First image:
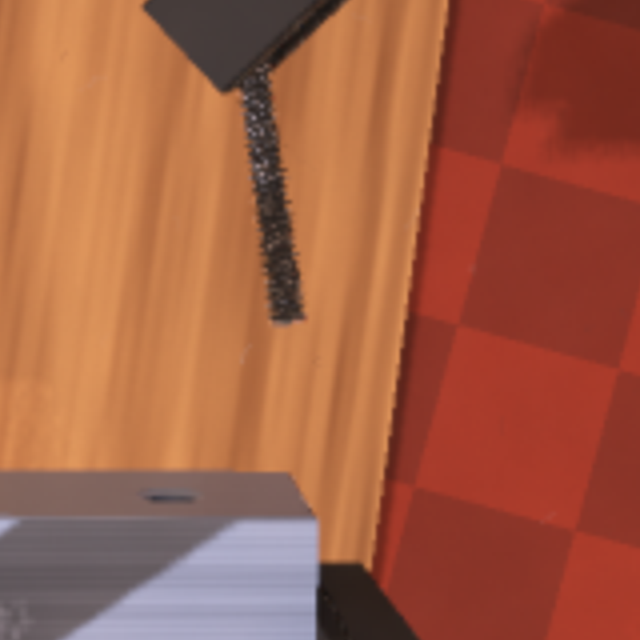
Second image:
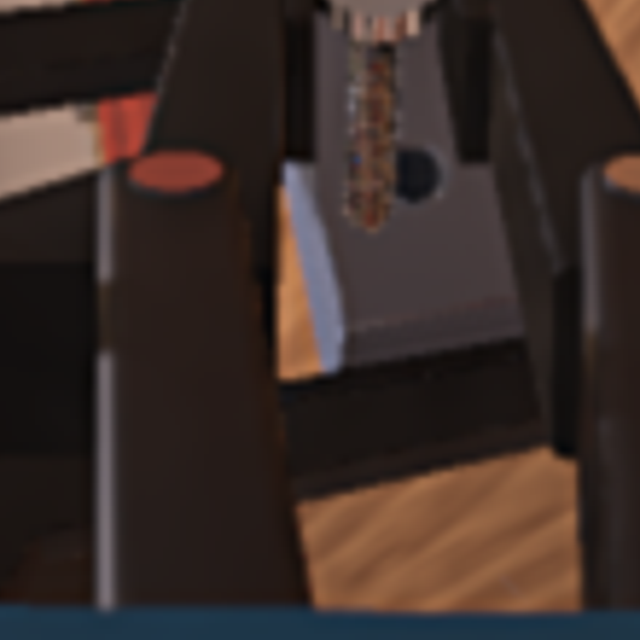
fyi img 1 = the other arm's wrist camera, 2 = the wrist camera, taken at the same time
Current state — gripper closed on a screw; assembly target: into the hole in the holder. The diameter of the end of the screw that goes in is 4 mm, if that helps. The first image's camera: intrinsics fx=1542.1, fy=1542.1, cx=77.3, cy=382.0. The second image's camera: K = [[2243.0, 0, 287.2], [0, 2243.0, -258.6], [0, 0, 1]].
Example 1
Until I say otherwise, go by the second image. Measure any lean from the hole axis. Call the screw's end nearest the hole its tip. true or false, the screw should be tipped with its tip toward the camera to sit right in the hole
false

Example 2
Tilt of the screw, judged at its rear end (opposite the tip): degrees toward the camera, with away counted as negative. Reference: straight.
-9°

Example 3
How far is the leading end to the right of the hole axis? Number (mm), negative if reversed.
-3.2

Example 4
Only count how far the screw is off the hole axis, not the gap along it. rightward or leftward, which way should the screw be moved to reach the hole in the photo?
rightward

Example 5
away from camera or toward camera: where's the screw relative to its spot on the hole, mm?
toward camera, 12.5 mm

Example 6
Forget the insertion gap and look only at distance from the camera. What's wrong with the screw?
Too close to the camera.
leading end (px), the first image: (288, 322)
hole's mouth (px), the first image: (170, 494)
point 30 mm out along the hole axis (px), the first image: (174, 198)
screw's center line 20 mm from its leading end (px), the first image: (258, 111)
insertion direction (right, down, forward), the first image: [0.00, 0.99, 0.15]
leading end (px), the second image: (369, 210)
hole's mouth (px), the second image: (412, 171)
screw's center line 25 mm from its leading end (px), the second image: (377, 29)
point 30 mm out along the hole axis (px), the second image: (440, 20)
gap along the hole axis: 18.5 mm
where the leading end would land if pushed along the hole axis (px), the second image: (357, 292)
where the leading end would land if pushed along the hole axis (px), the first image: (283, 513)
